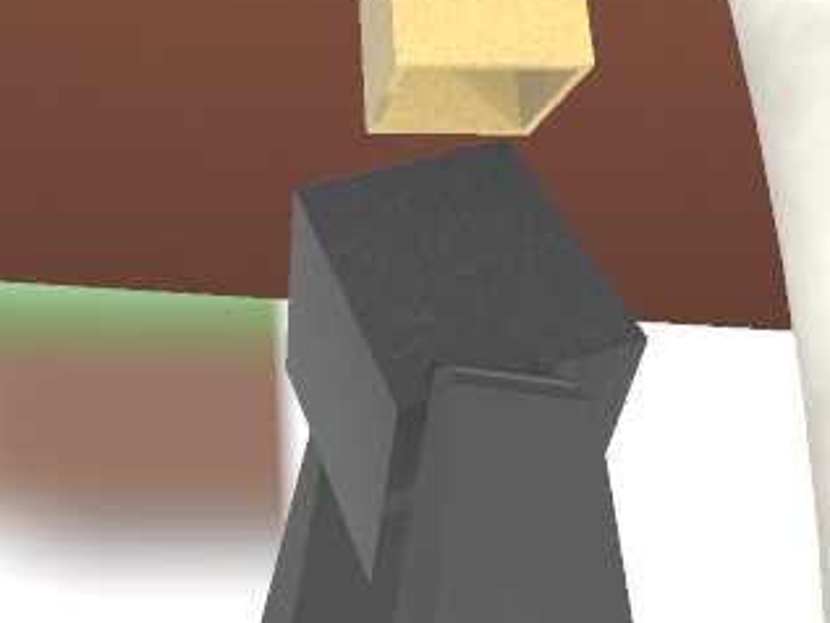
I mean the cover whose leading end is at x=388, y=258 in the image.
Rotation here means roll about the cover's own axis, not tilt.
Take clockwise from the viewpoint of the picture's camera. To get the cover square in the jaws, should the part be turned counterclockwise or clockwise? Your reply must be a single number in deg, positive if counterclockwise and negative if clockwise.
+10

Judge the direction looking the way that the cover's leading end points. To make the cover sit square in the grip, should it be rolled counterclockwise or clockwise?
Counterclockwise

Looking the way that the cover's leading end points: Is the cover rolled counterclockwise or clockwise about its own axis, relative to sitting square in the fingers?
Clockwise
